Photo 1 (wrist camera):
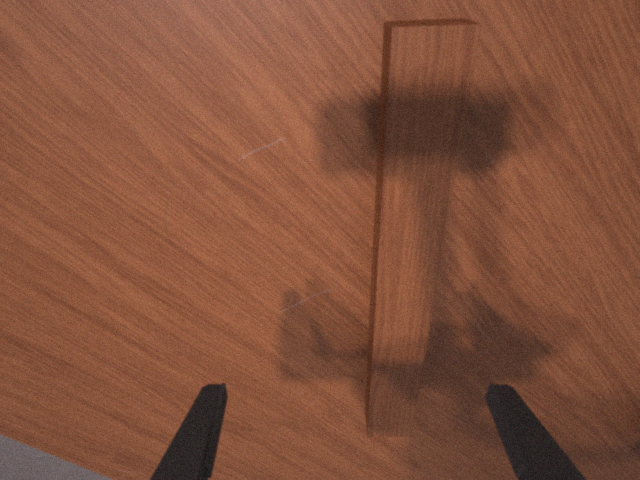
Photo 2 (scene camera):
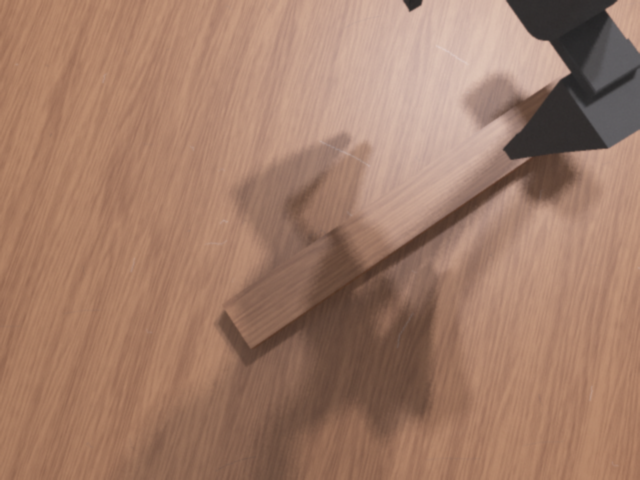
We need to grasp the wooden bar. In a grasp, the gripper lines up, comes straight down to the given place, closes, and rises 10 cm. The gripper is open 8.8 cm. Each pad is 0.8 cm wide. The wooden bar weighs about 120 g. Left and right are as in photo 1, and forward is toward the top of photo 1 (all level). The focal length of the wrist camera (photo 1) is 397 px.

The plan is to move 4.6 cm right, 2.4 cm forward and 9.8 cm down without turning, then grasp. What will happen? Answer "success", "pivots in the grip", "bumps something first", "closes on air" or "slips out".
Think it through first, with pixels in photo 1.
Open fingertips: [347, 192] and [519, 193]
Their height above the table: 0.6 cm
Way in: clear.
The fingers overlap it by 1.5 cm from their tips.
Width at the pads: 3.2 cm
Once gripped, the pads press on it head-on.
Weight: about 120 g
Center of mass: [401, 290], 6.1 cm horizontally from the middle of where it's gripped
The pads can hold that.
Answer: success
